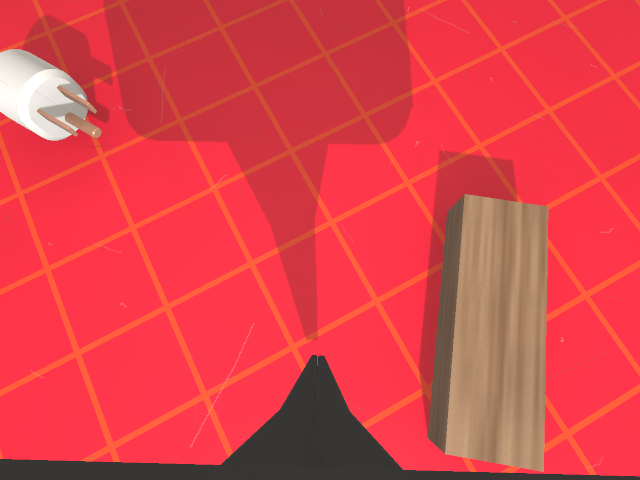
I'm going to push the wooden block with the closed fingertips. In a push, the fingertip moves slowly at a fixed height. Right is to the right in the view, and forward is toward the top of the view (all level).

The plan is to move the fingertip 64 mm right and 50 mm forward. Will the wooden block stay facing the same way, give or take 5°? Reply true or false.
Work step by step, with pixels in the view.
The push goes from (317, 371) to (477, 240).
In the view, it goes mostly right.
The center of mass is at (488, 322). Projected to the push's height, it's at (492, 321).
The push's line passes above the center of mass.
Pushing right, above the center of mass, turns it clockwise.
Answer: false

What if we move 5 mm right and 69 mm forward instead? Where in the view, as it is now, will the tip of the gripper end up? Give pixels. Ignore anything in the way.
(330, 195)

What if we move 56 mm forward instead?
(317, 225)

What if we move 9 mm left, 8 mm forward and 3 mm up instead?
(293, 350)
